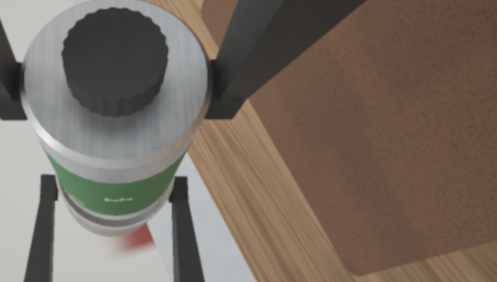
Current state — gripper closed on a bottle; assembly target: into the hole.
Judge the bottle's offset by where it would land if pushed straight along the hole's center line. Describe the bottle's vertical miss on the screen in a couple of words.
Too far down
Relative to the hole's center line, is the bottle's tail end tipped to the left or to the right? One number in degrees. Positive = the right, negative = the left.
-2
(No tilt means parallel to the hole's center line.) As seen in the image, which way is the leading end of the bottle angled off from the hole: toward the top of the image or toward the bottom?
bottom
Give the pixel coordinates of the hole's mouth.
[114, 168]
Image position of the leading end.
[115, 163]
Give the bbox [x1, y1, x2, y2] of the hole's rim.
[57, 114, 172, 226]
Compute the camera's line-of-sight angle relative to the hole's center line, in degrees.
13°
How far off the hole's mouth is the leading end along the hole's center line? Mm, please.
Unclear from nearly end-on: roughly 21 to 47 mm. A look from the side would help.
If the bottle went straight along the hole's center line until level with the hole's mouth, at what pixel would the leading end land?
[113, 175]
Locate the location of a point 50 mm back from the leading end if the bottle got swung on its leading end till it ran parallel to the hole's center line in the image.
[120, 134]
